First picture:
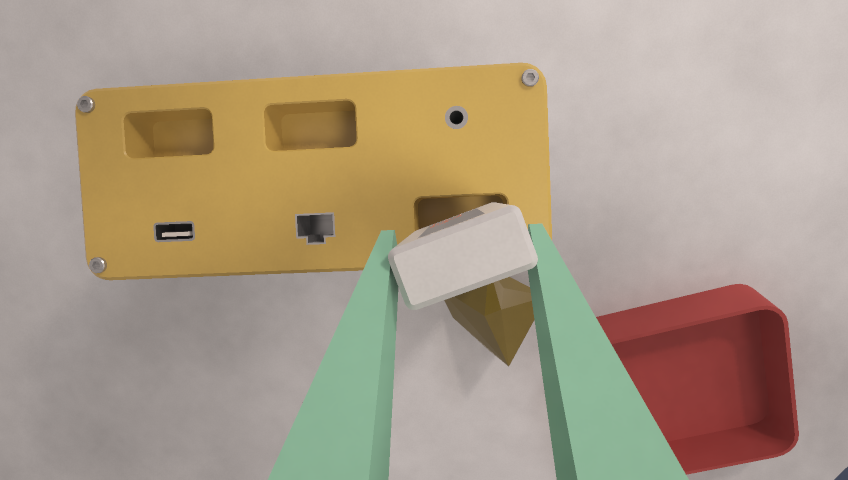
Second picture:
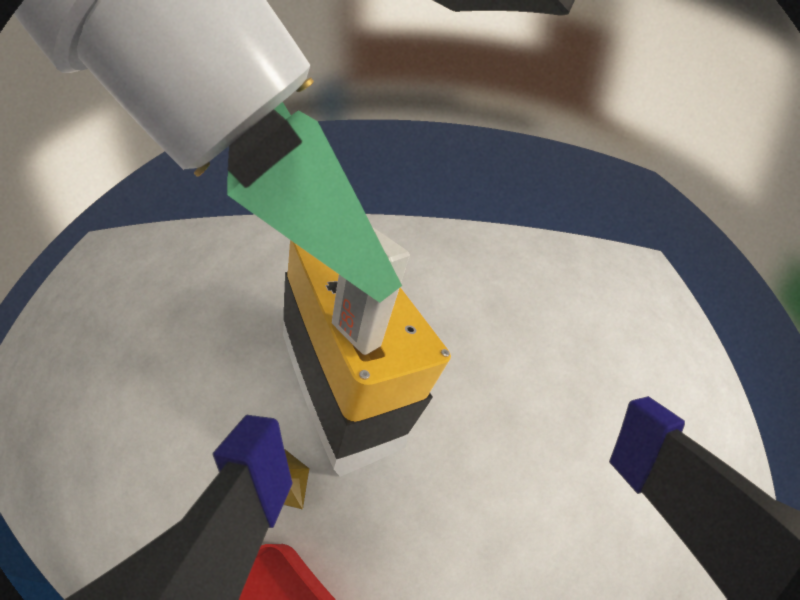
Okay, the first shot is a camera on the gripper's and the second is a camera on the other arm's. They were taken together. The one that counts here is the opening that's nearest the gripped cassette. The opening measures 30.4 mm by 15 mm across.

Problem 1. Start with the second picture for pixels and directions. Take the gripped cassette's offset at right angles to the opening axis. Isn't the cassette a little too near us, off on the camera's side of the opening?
Yes
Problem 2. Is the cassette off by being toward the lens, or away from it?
Toward the lens, 3.0 mm.
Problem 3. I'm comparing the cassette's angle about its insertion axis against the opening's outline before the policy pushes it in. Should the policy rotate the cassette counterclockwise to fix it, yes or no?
No.
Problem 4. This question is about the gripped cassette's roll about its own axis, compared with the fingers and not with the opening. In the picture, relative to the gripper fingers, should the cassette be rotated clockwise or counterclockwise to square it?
It should be rotated clockwise.
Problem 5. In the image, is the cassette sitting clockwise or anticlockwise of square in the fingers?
anticlockwise
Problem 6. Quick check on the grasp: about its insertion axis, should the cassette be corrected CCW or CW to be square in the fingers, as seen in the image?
CW
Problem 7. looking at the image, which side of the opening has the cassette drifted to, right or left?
left
